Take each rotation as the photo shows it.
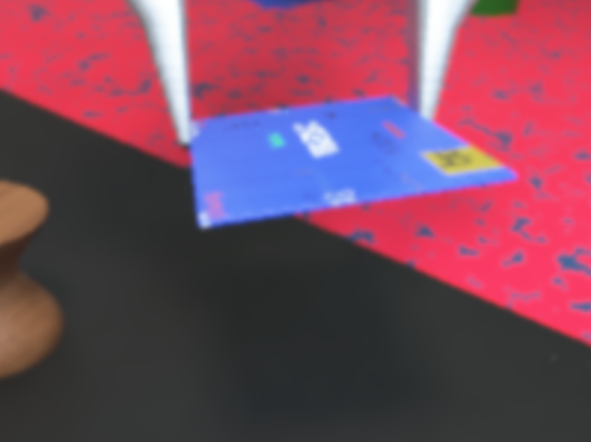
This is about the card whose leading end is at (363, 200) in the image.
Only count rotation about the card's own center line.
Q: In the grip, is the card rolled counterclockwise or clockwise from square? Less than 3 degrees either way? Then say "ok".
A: counterclockwise

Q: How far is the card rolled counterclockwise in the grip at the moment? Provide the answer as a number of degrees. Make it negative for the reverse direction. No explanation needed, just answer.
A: 8

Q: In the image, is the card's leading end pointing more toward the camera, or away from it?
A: toward
